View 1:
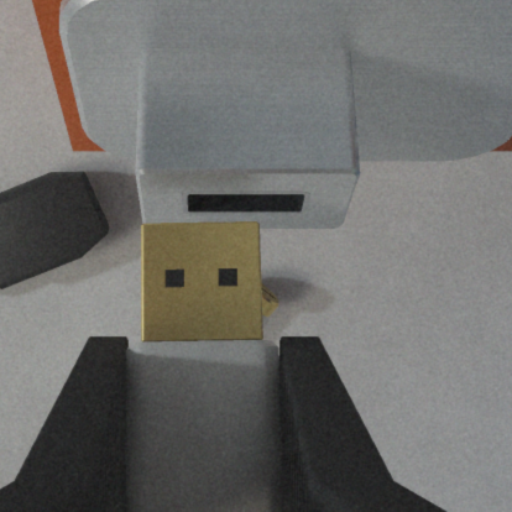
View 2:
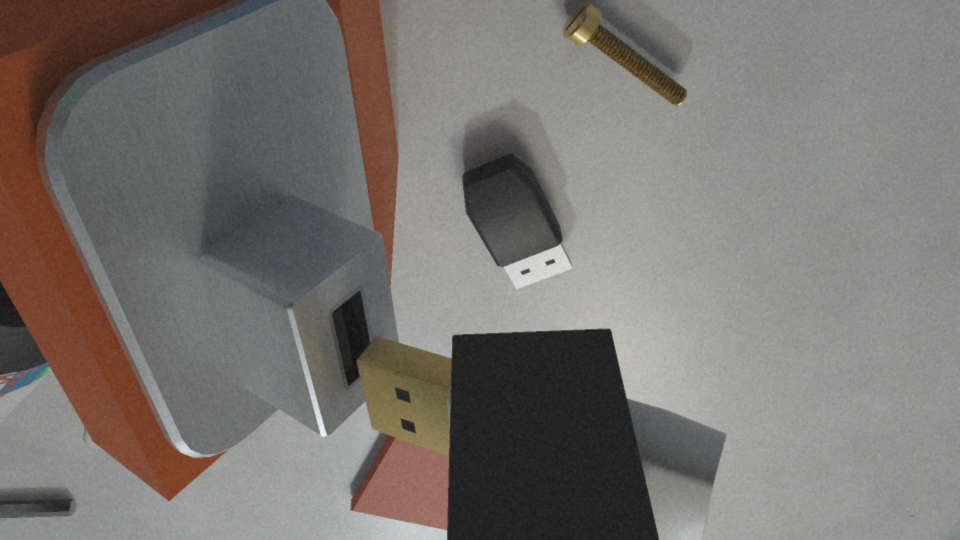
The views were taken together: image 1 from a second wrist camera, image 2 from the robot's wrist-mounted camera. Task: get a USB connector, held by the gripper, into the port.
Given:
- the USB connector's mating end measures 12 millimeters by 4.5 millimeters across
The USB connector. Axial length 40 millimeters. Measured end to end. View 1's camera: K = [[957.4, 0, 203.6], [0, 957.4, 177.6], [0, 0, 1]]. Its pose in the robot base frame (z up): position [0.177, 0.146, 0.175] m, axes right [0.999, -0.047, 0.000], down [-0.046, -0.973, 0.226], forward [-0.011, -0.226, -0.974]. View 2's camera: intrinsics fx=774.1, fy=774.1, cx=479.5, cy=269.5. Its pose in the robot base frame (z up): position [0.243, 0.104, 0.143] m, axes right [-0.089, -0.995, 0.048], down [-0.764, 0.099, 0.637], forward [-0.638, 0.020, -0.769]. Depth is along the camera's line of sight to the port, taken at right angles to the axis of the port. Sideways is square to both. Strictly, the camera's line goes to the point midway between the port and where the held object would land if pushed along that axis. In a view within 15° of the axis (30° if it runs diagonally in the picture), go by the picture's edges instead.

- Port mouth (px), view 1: (245, 203)
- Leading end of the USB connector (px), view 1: (200, 226)
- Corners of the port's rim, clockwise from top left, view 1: (187, 193), (305, 193), (301, 211), (187, 211)
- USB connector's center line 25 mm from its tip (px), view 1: (204, 479)
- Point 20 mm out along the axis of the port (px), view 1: (249, 392)
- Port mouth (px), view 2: (353, 339)
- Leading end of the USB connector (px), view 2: (372, 383)
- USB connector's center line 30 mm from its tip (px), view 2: (618, 462)
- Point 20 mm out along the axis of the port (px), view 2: (493, 413)
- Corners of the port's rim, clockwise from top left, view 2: (331, 312), (360, 289), (374, 363), (347, 387)
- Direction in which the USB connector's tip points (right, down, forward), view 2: [-0.91, -0.23, 0.36]
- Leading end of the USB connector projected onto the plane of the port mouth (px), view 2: (353, 372)
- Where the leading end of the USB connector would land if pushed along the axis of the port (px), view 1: (200, 199)

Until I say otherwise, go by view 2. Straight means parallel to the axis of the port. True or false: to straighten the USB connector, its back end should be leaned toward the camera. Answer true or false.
true

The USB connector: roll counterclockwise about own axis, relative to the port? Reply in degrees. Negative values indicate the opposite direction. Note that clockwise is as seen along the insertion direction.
0

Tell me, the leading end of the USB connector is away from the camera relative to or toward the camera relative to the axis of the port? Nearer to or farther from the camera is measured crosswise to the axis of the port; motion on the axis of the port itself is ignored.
Away

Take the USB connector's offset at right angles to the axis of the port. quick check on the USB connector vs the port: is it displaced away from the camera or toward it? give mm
away from the camera, 3 mm

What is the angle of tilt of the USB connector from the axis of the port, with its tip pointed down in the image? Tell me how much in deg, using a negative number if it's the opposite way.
10

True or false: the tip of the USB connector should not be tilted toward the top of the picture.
False

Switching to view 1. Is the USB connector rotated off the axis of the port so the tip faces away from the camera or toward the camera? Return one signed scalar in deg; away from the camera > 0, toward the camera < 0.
-11

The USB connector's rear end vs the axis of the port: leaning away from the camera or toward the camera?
Away
